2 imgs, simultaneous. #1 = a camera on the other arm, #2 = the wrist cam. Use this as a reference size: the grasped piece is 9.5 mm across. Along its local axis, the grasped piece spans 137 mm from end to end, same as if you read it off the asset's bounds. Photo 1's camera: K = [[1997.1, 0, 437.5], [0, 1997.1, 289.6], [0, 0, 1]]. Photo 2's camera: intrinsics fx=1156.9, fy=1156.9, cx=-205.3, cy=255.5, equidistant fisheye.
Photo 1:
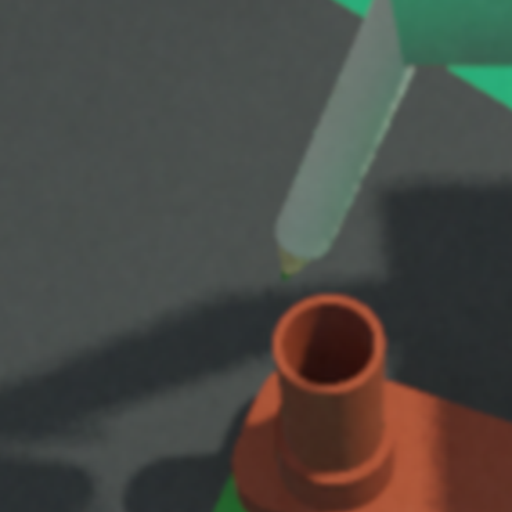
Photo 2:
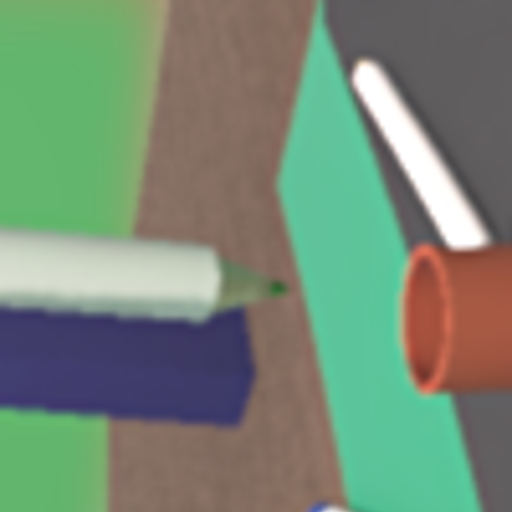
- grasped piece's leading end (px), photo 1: (284, 277)
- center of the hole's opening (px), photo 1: (328, 343)
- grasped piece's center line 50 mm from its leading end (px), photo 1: (368, 91)
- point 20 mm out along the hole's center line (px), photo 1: (325, 288)
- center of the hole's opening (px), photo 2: (424, 319)
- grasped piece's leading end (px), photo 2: (286, 289)
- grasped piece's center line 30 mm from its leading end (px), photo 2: (77, 272)
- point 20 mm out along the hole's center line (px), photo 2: (278, 322)
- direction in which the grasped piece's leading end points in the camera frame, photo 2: [0.99, 0.08, 0.10]
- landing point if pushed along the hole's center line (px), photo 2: (408, 287)
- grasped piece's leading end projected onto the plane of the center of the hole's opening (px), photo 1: (289, 326)
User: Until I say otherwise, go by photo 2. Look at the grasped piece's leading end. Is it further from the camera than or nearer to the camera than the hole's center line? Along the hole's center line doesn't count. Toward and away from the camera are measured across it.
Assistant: further
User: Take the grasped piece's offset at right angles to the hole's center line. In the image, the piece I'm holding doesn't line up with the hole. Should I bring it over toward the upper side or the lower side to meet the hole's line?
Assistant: lower
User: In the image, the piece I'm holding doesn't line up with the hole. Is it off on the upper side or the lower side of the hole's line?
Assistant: upper
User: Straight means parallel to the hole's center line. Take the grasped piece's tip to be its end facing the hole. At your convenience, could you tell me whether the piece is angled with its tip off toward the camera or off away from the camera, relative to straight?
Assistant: Away
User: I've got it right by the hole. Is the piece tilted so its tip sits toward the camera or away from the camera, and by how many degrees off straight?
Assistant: Tip away from the camera, 17.6°
